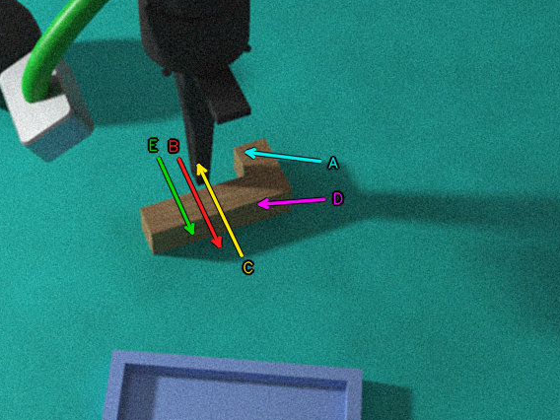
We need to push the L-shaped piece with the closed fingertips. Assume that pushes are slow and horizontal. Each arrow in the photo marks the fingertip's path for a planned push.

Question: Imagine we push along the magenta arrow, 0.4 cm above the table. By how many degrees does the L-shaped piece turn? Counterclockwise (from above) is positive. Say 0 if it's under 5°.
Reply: 0
